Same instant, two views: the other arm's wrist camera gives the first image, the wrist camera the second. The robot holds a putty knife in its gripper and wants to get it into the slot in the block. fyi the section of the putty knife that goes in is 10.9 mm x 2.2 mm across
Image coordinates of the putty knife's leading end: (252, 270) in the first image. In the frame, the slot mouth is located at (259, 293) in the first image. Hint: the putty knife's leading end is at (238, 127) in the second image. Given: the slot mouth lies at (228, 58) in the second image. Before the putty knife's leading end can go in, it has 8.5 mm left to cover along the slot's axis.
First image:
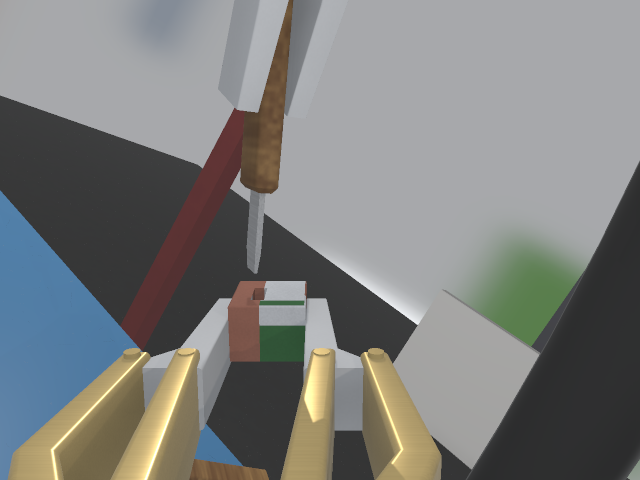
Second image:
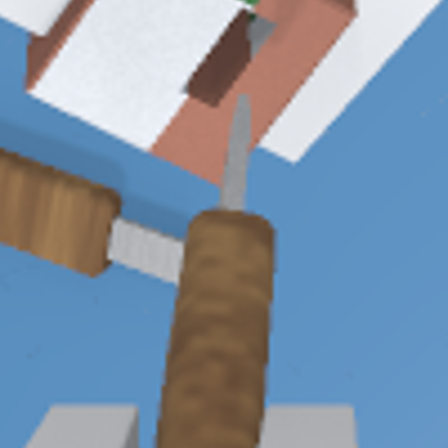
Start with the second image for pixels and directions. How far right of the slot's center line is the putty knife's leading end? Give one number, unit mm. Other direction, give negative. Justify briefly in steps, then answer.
Tip at (238, 127), slot at (228, 58)
Gap along the axis ≈ 8.5 mm
Pushed straight in, it lands at (235, 86)
Its miss has a component of 5.6 px right
Scale that way ≈ 8.56 px/mm
Offset = 5.6 / 8.56 = 0.7 mm
Answer: +0.7
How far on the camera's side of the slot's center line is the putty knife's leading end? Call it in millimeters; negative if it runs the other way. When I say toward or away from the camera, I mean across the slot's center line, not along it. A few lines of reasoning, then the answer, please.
The second image: tip at (238, 127), slot at (228, 58)
The first image: tip at (252, 270), slot at (259, 293)
Let g be the gap along the axis, d the offset away from the second image's camera, and s the offset to the right in the second image
s ≈ 0.7 mm
In the second image it looks 7.9 mm out along the axis: 0.54 g + 0.84 d = 7.9
In the first image it looks 9.0 mm out along the axis: 0.94 g + 0.29 d - 0.16 s = 9.0
Solving: g = 8.5 mm, d = 4.0 mm
Answer: -4.0
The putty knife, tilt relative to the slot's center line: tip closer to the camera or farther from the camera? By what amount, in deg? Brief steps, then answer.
Tip at (238, 127)
50 mm back along its center line: (208, 413)
If it were straight, that would be at (258, 423)
The difference has a component of 11.9 px closer to the camera
At about 7.86 px/mm, that's 11.9 / 7.86 = 1.5 mm
Its back end leans asin(1.5 / 50) = 2° that way, so its tip points farther from the camera
Answer: 2° farther
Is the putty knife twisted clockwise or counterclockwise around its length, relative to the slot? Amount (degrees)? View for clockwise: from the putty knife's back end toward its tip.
24° counterclockwise
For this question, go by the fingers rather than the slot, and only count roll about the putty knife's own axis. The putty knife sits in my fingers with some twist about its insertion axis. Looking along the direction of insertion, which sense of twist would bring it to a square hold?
Counterclockwise
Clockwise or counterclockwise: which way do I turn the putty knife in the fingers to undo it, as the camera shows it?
counterclockwise
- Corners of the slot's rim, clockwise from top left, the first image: (254, 287), (267, 287), (263, 300), (250, 300)
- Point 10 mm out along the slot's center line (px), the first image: (258, 268)
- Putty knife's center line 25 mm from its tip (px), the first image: (256, 204)
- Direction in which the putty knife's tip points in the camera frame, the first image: [-0.09, 0.98, 0.19]
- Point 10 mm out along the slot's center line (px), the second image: (231, 106)
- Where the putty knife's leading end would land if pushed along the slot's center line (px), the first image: (252, 291)
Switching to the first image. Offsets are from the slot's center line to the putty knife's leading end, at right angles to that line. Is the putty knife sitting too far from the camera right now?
Yes
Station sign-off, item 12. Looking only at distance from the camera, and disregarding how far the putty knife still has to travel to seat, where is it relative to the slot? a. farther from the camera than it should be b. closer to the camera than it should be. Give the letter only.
a
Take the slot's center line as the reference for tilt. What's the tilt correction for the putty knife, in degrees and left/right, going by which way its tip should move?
6° right
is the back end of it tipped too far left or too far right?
right
